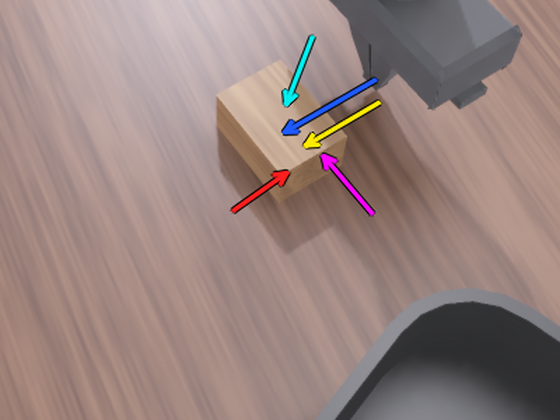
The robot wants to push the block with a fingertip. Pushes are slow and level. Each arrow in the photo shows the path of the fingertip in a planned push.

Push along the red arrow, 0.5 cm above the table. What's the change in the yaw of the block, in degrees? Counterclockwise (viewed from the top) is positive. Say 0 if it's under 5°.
13

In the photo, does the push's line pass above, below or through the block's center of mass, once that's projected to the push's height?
Below it

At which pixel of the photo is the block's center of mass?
(279, 130)

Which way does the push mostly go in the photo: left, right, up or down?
right

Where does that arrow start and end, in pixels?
From (233, 210) to (286, 173)
